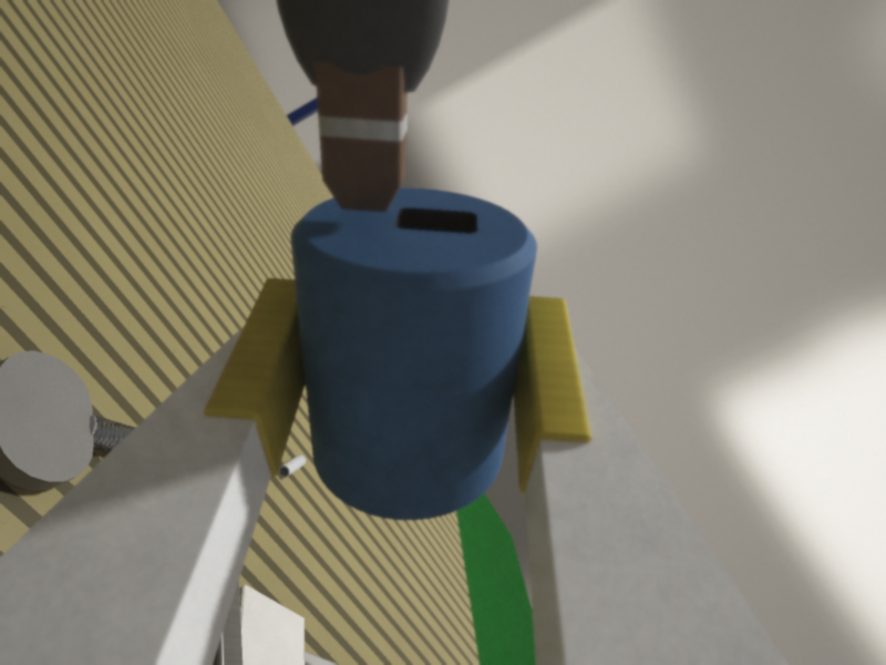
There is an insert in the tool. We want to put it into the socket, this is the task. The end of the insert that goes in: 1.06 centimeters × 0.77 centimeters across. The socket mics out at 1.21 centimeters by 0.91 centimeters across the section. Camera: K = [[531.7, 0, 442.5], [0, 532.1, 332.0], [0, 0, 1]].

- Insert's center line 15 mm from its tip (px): (363, 91)
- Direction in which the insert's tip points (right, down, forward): [-0.06, 0.84, 0.54]
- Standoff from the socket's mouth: 2 mm
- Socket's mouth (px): (437, 219)
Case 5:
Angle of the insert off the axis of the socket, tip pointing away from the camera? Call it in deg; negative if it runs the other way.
0.0
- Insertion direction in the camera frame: [-0.06, 0.84, 0.54]
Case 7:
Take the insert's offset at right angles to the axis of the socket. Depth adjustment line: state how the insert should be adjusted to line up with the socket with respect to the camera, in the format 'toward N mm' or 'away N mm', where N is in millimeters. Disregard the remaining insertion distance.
away 2 mm
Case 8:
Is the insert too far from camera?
No
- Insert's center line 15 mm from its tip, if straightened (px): (363, 91)
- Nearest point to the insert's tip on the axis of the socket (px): (437, 204)
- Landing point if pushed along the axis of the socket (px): (366, 221)
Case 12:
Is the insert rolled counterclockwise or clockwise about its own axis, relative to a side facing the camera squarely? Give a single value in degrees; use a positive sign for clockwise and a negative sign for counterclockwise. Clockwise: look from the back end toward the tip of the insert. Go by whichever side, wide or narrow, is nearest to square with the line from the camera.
9.5
